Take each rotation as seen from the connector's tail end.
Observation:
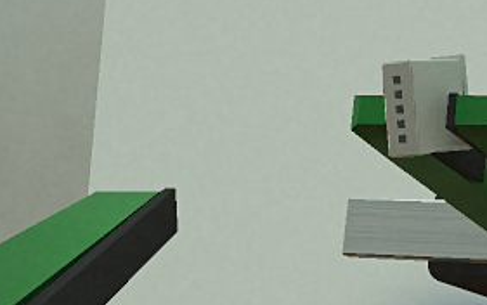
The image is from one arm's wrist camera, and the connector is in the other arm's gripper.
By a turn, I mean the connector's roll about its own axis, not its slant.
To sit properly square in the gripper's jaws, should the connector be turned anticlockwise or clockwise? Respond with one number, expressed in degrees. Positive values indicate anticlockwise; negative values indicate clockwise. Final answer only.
+5.2

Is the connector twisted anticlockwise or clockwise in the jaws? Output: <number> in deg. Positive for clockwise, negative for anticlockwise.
+5.2
